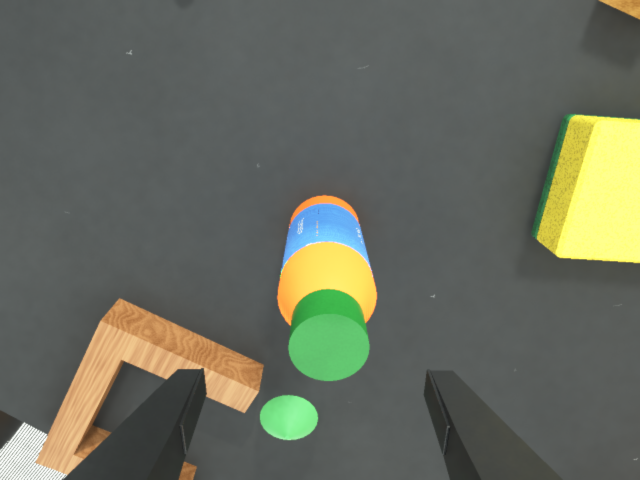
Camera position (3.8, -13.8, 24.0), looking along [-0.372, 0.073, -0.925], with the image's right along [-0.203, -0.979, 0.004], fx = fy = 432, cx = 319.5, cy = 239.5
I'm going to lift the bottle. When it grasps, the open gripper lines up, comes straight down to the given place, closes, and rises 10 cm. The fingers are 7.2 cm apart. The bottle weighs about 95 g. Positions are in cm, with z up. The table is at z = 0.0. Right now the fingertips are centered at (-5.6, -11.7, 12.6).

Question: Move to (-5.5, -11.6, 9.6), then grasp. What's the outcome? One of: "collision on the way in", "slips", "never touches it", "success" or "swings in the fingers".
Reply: success

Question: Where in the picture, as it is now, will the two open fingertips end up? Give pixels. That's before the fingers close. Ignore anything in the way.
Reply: (220, 327) and (405, 329)

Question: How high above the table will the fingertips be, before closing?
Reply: 9.6 cm

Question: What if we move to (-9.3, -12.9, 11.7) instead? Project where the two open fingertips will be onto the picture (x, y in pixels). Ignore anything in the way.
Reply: (271, 436) and (462, 437)
